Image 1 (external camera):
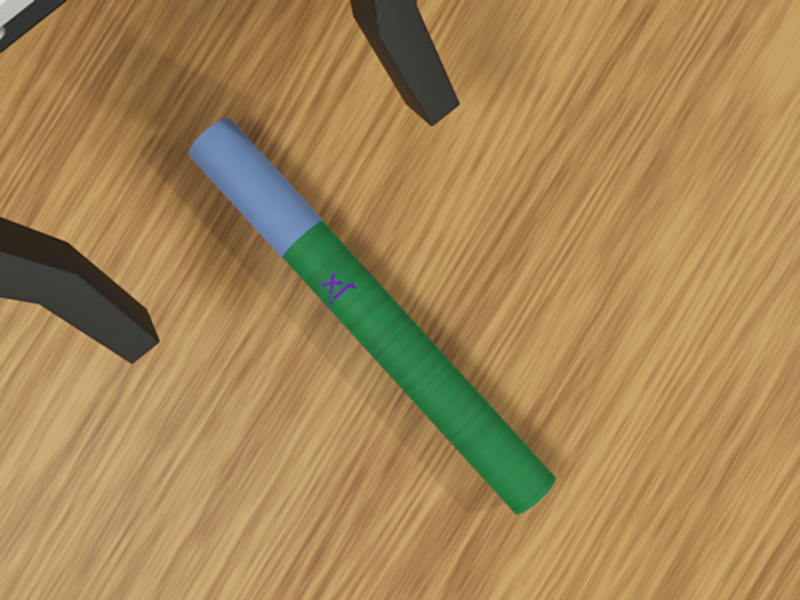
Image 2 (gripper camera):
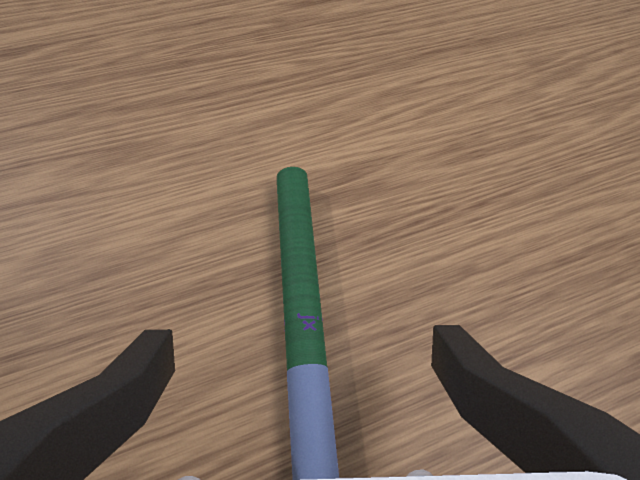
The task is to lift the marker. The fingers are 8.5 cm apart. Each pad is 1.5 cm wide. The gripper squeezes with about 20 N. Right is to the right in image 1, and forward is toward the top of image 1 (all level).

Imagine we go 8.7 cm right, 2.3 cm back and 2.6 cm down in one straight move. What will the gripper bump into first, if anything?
The marker
